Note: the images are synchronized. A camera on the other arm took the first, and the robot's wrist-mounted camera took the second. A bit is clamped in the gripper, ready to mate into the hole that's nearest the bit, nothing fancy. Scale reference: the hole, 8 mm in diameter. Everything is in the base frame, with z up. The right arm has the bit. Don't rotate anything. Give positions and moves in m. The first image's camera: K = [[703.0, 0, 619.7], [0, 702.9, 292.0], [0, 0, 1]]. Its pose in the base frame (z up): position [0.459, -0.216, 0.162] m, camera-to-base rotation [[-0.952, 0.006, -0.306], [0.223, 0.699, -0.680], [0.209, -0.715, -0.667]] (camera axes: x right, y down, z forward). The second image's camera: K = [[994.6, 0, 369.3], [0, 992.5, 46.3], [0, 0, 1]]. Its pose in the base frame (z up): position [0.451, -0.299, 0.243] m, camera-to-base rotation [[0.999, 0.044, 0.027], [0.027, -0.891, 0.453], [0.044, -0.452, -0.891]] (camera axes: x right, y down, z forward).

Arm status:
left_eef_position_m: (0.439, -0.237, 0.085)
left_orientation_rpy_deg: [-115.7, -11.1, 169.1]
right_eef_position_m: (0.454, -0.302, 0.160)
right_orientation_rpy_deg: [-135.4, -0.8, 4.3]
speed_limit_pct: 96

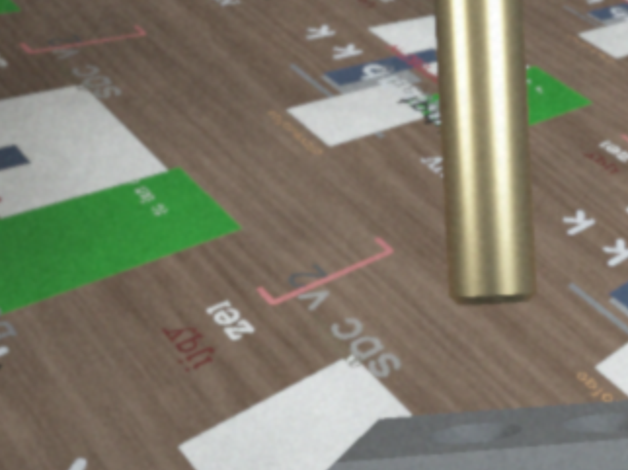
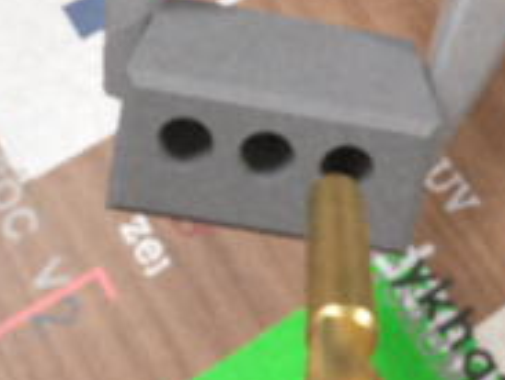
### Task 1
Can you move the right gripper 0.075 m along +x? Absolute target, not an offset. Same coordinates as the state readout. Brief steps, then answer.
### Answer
Now at (0.454, -0.302, 0.160)
Move by (0.075, 0.000, 0.000)
x: 0.454 + 0.075 = 0.529
y: -0.302 + 0.000 = -0.302
z: 0.160 + 0.000 = 0.160
=> (0.529, -0.302, 0.160)
